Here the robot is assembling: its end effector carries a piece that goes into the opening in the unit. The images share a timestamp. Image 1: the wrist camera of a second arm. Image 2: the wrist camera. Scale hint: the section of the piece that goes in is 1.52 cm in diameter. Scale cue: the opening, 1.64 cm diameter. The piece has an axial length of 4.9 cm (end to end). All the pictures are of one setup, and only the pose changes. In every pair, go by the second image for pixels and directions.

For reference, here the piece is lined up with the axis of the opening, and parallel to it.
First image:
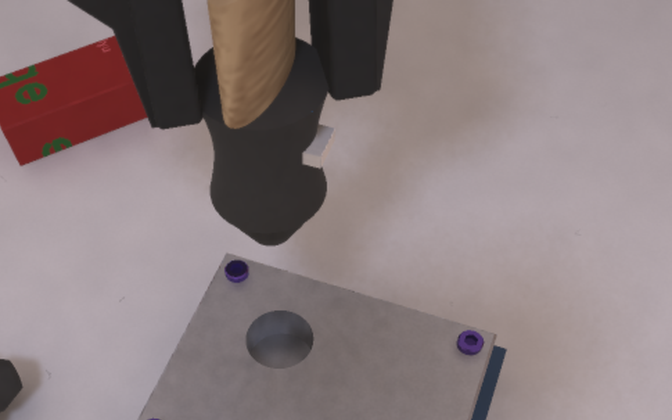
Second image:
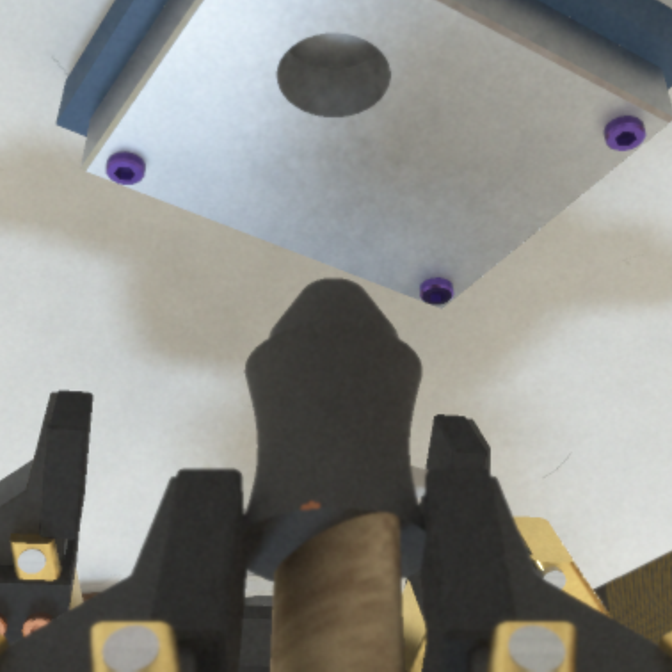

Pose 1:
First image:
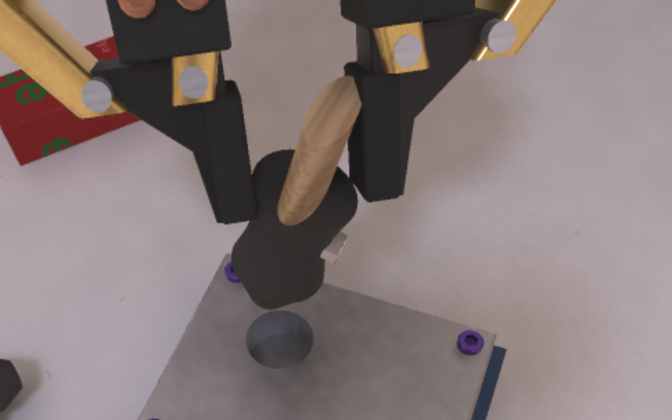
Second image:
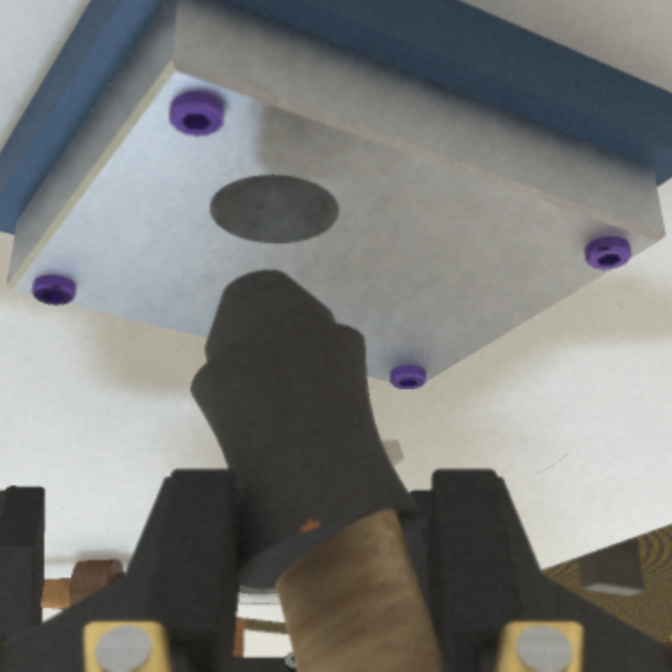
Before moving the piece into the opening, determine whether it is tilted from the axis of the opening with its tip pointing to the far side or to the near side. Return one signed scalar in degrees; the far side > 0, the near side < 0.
1

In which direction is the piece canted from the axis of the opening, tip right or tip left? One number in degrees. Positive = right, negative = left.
-16
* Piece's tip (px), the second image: x=255, y=288
